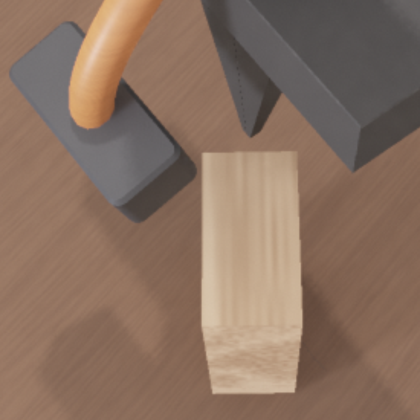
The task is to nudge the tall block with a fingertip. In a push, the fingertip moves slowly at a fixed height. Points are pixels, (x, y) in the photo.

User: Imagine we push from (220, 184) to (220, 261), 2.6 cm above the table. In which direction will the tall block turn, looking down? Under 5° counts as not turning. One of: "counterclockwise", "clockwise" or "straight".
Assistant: counterclockwise
